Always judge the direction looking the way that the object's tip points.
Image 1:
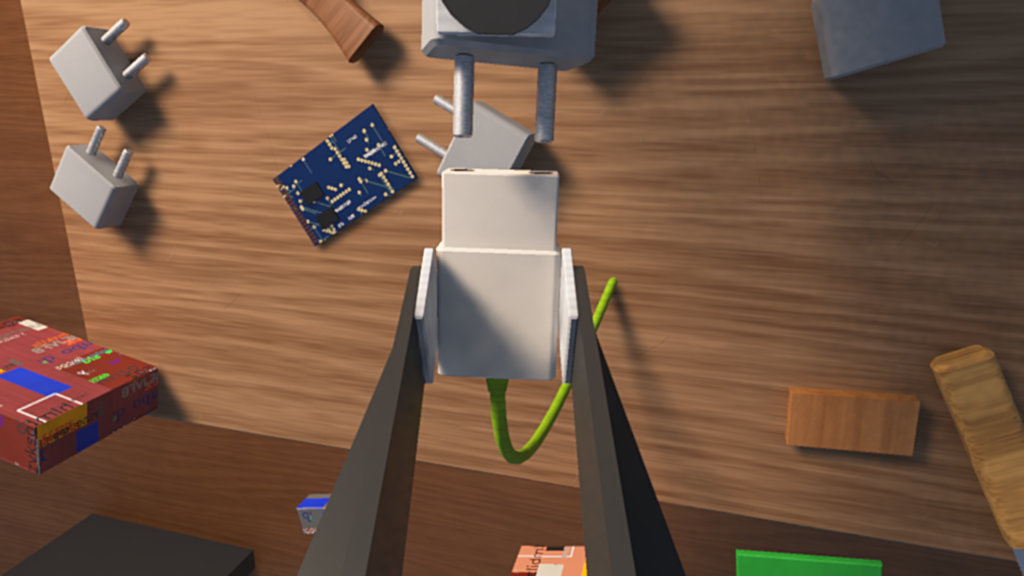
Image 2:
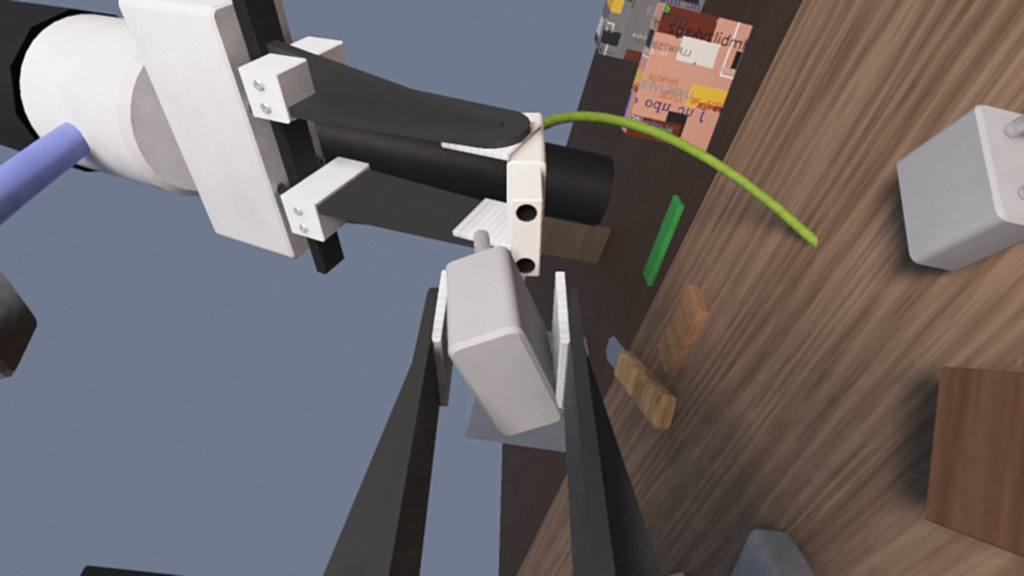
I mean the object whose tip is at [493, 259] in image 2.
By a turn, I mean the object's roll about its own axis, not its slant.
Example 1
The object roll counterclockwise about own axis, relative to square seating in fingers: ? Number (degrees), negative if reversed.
20
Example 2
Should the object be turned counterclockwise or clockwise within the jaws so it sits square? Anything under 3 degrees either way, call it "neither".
clockwise
